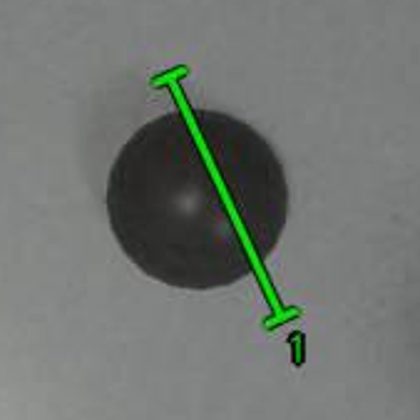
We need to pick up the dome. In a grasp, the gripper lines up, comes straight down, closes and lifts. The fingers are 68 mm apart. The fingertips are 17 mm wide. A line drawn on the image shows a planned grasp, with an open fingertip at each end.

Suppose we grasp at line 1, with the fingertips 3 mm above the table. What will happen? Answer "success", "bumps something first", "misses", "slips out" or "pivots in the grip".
success
